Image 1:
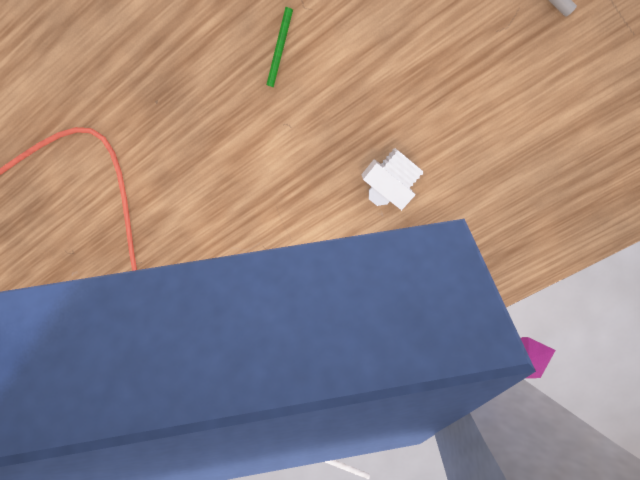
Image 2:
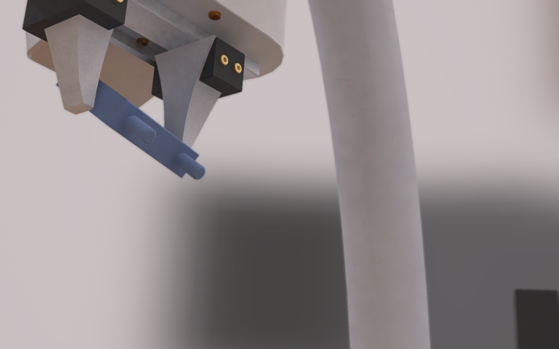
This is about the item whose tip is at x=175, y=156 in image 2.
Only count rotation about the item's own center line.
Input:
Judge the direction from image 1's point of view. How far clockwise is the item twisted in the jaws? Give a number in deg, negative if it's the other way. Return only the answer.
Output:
-10

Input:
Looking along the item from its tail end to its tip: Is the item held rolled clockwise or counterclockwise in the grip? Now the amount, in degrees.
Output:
Counterclockwise, 10°

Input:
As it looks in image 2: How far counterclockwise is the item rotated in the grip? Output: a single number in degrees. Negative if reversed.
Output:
-10
